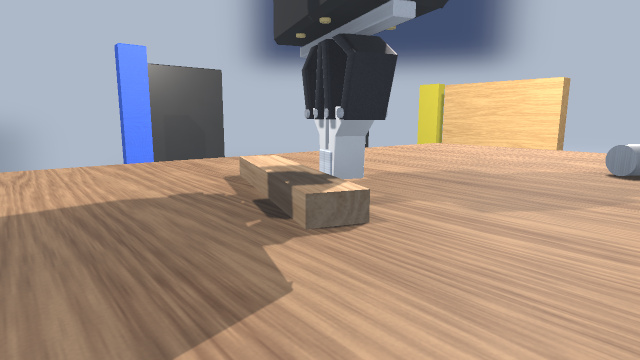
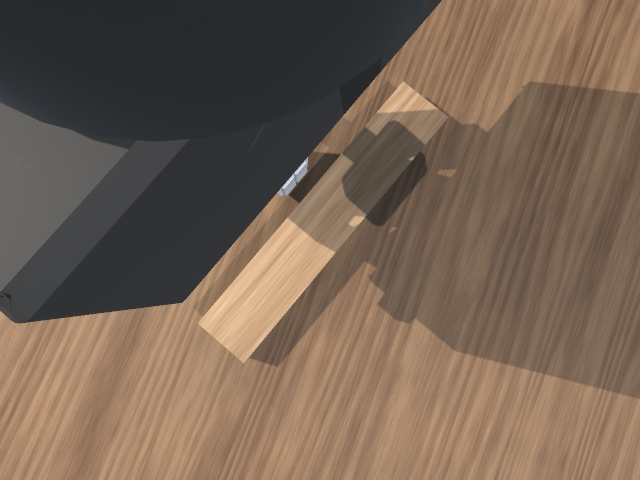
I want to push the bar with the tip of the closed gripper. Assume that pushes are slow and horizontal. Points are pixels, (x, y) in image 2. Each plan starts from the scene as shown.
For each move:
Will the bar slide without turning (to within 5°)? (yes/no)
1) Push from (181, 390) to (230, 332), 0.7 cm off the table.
yes
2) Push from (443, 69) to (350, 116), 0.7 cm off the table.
no
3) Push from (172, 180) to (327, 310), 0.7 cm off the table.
no
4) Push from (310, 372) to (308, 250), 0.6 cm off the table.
no
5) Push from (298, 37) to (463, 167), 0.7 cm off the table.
no
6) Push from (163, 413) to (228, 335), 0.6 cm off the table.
yes
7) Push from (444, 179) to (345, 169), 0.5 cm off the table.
no
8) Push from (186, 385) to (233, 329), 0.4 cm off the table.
yes
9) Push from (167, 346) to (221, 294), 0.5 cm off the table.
yes
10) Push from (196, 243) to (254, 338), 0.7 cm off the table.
no
